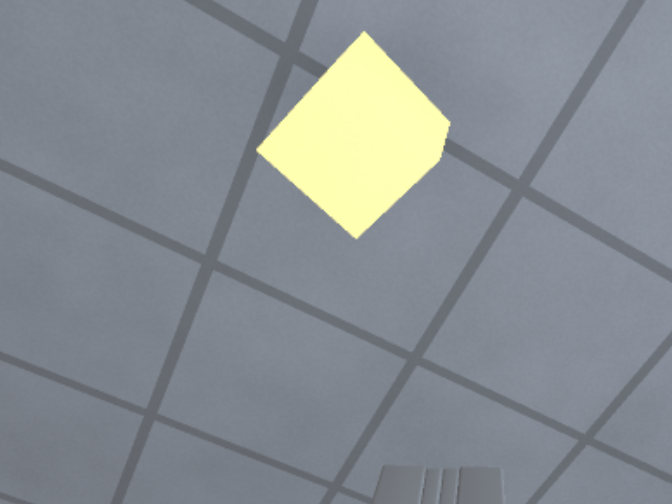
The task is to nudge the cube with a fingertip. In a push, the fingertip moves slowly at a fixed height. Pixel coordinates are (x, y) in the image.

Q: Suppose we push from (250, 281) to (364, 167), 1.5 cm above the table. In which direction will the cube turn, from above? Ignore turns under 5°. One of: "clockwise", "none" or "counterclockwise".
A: counterclockwise
